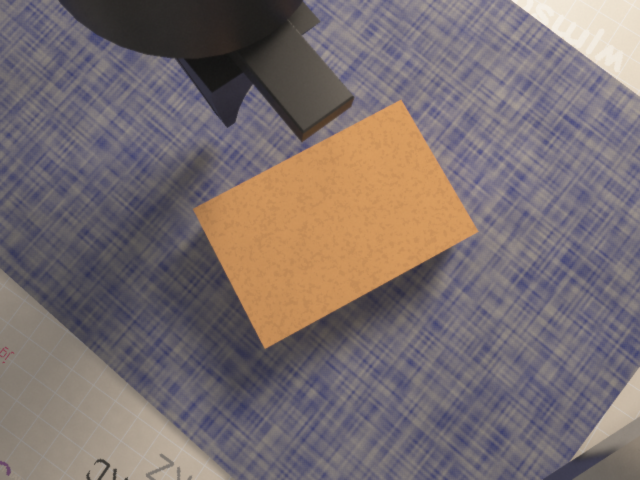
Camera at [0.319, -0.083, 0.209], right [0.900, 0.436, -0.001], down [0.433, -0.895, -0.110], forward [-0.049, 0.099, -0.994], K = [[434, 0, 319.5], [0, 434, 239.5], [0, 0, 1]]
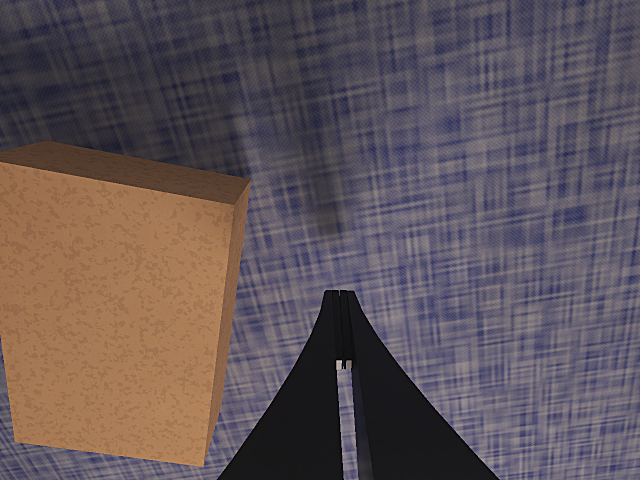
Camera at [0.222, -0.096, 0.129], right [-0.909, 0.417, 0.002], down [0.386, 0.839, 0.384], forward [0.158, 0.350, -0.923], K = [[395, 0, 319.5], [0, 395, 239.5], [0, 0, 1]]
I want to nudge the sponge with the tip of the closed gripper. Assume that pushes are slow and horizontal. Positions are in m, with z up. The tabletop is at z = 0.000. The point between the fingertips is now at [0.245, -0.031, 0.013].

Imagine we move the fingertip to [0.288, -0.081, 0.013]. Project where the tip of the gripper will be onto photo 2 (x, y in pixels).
[146, 218]

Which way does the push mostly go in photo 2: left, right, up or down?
left

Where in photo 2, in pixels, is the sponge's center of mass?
[130, 313]

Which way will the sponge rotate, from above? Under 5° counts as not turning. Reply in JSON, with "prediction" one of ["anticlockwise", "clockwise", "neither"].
{"prediction": "anticlockwise"}

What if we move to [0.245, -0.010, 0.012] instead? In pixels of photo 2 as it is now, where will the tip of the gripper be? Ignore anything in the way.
[362, 339]

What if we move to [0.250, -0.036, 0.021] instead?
[319, 301]
